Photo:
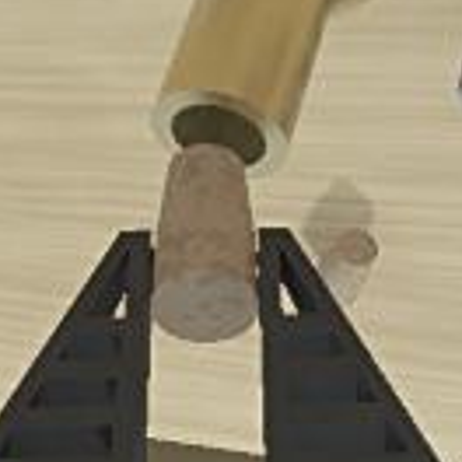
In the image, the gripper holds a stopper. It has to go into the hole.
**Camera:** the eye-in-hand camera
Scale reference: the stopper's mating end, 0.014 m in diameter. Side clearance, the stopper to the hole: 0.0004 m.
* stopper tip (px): (206, 173)
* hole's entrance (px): (218, 137)
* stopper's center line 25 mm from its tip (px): (204, 300)
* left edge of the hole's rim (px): (170, 121)
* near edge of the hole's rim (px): (227, 109)
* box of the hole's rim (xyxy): [170, 104, 266, 168]
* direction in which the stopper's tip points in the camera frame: [0.00, -0.75, 0.67]
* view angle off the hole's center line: 55°
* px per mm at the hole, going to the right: 6.8
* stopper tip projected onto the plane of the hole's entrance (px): (213, 151)
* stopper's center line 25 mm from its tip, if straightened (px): (157, 316)
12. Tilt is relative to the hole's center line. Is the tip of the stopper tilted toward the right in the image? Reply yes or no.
no
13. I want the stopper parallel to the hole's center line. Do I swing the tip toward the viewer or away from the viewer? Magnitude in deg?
toward, 16°
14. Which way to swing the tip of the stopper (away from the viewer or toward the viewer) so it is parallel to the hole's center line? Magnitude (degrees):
toward, 16°
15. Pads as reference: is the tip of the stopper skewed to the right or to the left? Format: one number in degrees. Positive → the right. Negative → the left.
0
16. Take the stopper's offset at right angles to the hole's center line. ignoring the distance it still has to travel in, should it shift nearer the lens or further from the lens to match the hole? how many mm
nearer the lens, 3.9 mm
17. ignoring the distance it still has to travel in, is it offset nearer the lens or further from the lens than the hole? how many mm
further from the lens, 3.9 mm
